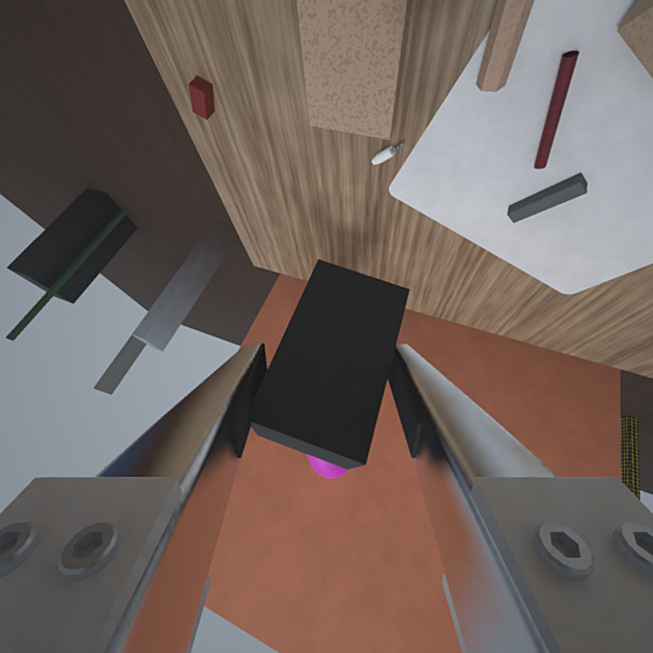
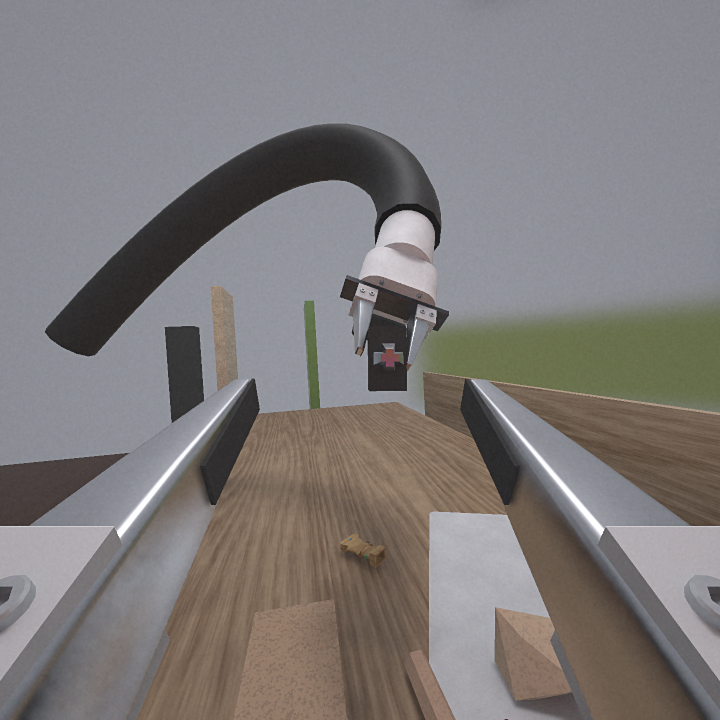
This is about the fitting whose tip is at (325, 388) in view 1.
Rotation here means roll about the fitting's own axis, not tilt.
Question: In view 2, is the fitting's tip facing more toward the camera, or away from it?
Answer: Toward

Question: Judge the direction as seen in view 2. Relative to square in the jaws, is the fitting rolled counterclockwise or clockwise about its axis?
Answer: Counterclockwise

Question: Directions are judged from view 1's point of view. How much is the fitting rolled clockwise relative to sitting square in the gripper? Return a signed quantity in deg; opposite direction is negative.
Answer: 19
